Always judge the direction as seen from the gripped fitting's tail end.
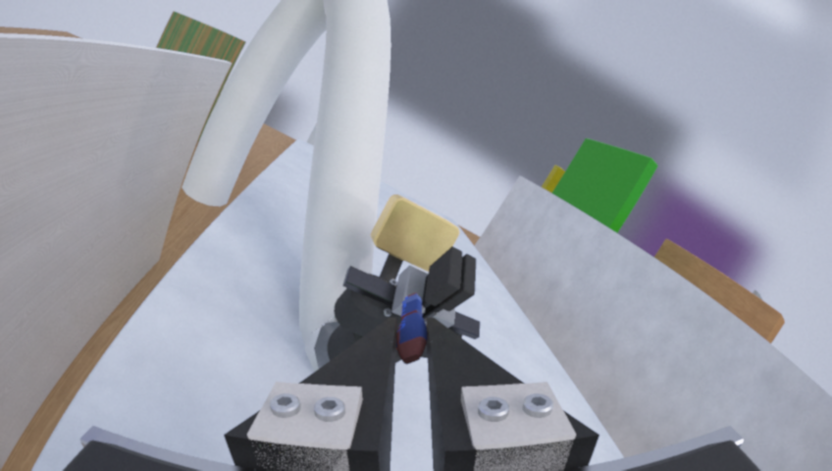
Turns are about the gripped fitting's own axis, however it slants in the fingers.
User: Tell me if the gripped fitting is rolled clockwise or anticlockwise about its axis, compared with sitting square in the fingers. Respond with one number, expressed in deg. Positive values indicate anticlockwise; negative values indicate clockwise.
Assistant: 24.2
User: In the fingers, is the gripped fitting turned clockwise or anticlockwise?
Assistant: anticlockwise
